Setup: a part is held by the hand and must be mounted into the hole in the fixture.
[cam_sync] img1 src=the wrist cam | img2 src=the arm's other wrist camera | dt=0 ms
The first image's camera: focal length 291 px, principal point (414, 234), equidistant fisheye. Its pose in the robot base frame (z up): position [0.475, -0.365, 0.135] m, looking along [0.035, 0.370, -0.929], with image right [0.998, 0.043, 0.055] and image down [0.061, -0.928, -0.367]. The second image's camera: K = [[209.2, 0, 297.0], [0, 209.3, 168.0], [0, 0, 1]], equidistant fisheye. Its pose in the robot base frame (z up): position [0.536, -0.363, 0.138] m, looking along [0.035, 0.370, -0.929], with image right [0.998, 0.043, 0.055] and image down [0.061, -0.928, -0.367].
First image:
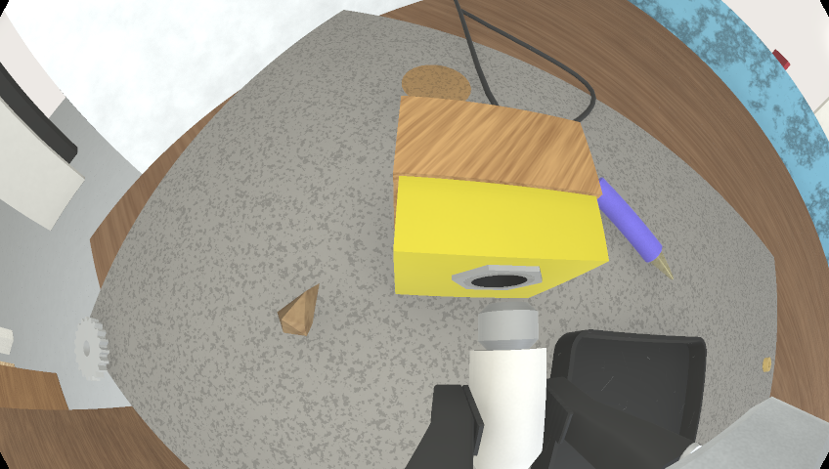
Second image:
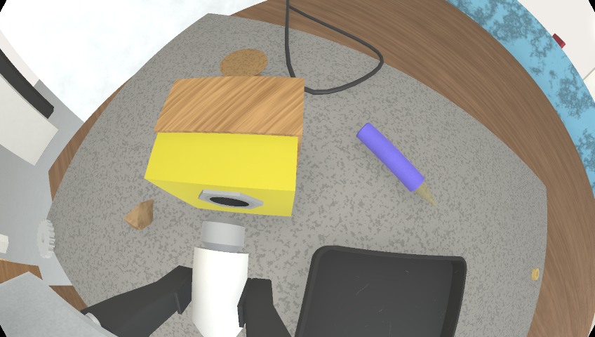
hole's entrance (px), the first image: (499, 281)
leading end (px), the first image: (507, 304)
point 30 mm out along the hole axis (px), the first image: (499, 371)
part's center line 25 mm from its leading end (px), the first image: (507, 384)
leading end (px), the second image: (224, 218)
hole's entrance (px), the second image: (229, 202)
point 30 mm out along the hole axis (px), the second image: (223, 265)
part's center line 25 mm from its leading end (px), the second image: (219, 275)
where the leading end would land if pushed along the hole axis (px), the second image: (227, 199)
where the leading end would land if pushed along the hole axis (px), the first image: (506, 277)

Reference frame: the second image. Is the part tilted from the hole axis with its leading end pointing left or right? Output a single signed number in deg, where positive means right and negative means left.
0.0

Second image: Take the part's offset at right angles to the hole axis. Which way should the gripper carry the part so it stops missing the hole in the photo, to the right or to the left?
It should carry it to the right.

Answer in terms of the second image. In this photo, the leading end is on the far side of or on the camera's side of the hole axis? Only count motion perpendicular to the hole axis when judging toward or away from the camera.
camera's side
